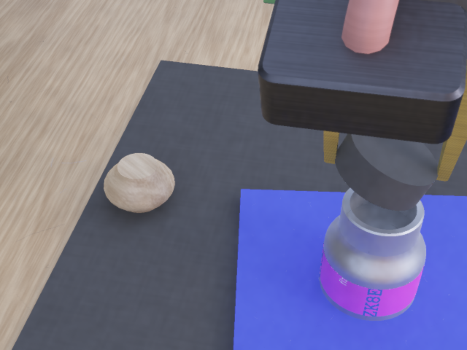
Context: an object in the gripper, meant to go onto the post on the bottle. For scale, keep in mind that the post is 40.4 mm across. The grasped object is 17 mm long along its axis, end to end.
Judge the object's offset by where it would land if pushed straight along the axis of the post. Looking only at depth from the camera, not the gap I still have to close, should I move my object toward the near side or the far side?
Toward the near side.

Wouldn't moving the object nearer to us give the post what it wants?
Yes

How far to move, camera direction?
3.4 mm toward the camera.

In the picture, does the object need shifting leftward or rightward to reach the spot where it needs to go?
It needs shifting rightward.

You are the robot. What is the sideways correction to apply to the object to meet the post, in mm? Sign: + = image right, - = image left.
+5.7 mm

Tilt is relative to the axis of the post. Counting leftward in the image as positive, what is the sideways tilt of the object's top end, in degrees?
-20°

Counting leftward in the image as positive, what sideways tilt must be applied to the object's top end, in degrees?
20°

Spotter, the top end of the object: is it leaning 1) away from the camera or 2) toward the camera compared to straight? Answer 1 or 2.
1
